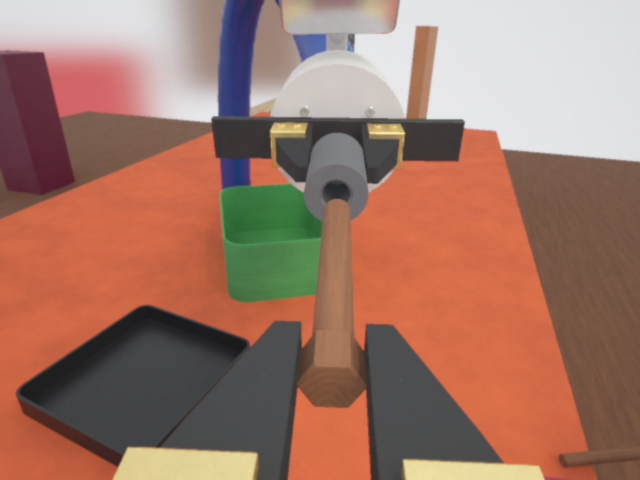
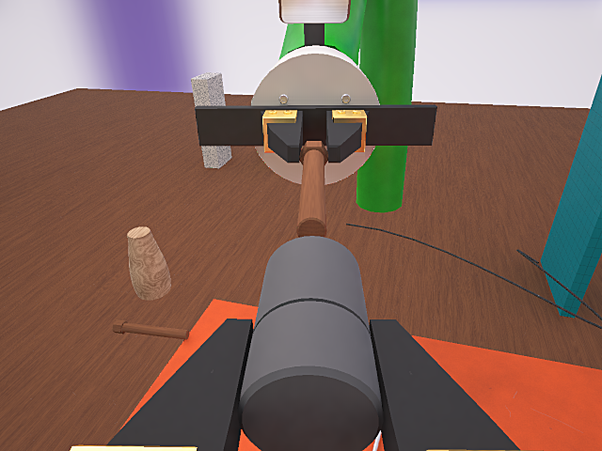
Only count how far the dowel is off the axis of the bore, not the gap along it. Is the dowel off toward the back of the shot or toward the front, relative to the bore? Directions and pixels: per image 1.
Toward the front
